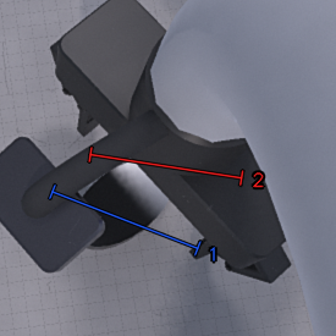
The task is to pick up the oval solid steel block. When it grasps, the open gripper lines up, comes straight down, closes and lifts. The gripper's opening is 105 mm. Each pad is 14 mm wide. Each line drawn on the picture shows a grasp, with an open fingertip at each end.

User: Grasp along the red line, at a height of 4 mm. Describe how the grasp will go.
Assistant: A finger catches its edge, and pushes it aside.
